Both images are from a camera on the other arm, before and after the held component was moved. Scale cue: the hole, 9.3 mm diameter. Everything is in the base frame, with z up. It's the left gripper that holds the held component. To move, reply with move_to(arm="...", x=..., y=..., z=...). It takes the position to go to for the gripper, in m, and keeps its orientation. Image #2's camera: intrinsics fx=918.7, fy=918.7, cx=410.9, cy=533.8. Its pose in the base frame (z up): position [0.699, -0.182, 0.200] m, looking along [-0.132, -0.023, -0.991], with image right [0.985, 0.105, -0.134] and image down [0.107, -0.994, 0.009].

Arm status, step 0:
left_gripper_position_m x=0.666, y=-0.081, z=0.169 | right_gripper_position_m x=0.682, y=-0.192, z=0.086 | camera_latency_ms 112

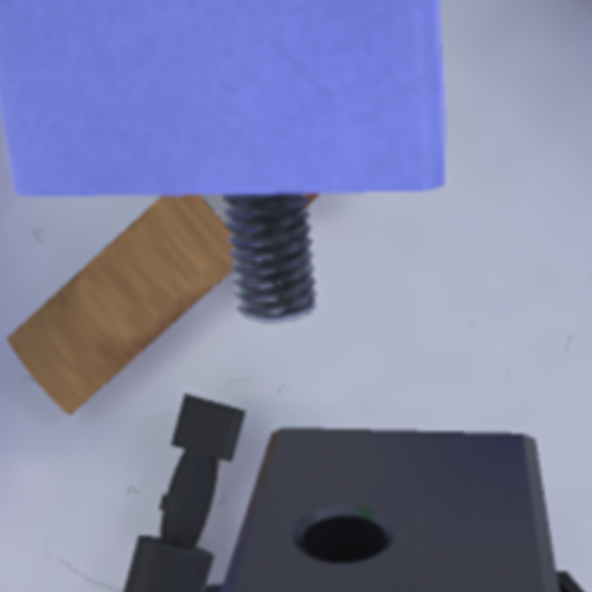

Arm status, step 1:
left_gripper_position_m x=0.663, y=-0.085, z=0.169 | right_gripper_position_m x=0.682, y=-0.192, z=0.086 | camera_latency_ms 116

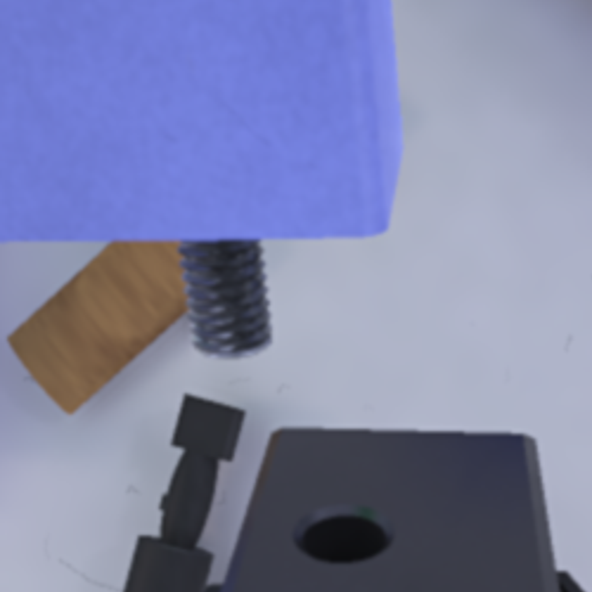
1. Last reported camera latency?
116 ms
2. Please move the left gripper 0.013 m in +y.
move_to(arm="left", x=0.663, y=-0.072, z=0.169)
